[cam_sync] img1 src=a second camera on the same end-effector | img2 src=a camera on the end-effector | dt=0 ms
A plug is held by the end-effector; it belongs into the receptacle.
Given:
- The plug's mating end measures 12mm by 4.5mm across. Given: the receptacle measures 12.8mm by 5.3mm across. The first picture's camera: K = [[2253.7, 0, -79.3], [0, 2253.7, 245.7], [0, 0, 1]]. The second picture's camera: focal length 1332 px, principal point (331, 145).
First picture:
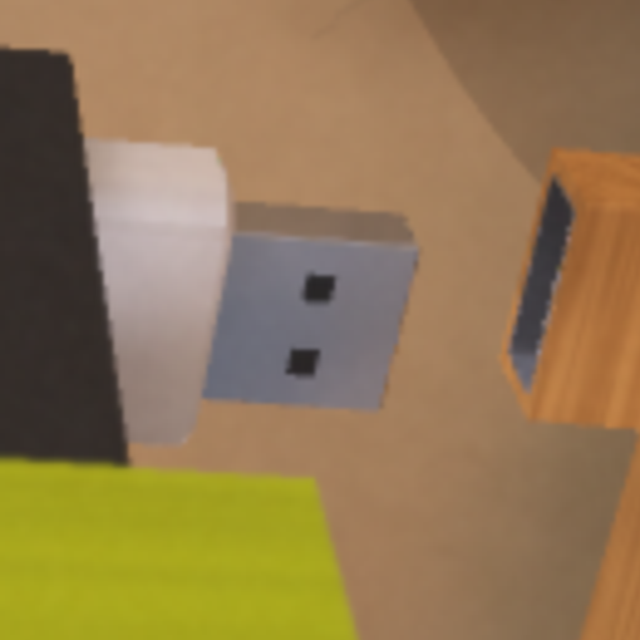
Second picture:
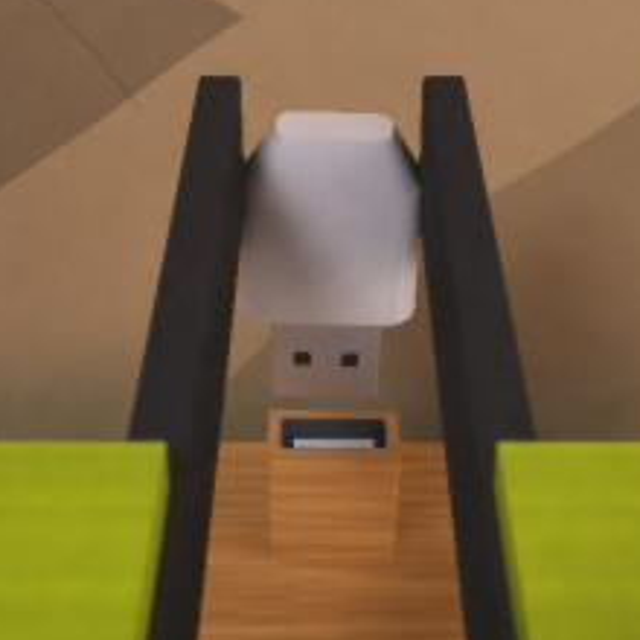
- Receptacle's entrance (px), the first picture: (540, 284)
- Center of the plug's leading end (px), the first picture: (393, 313)
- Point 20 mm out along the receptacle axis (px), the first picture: (228, 256)
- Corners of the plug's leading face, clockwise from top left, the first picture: (405, 212), (422, 247), (382, 414), (367, 375)
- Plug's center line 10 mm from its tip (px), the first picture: (235, 302)
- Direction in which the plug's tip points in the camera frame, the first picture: [0.99, 0.07, 0.08]
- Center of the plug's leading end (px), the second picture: (324, 385)
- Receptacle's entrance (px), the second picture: (333, 433)
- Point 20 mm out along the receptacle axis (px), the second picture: (338, 296)
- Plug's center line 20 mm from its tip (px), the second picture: (330, 242)
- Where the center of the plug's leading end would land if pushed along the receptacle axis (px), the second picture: (322, 450)
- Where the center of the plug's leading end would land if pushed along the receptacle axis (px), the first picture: (547, 327)
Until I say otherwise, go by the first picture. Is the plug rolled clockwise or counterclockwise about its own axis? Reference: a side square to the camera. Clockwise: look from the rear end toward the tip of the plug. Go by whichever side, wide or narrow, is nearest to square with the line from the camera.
Clockwise
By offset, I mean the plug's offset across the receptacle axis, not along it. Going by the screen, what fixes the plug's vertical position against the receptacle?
Bring it higher
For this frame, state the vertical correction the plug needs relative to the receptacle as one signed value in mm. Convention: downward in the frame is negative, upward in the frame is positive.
+2.7 mm
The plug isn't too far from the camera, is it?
No, it isn't.
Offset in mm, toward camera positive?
2.0 mm
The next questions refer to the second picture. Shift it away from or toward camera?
Away
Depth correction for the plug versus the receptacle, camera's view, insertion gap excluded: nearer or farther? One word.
farther
